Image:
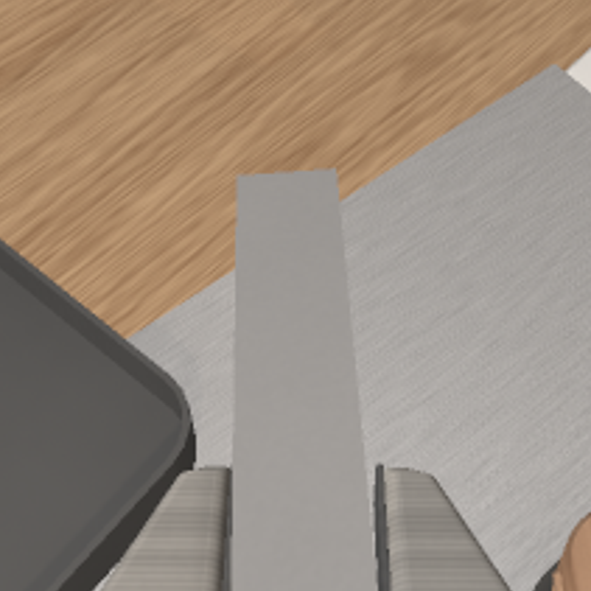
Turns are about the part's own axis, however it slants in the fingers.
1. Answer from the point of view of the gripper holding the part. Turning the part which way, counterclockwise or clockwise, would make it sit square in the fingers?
Clockwise

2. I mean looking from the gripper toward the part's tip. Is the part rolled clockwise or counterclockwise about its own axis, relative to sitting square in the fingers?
Counterclockwise
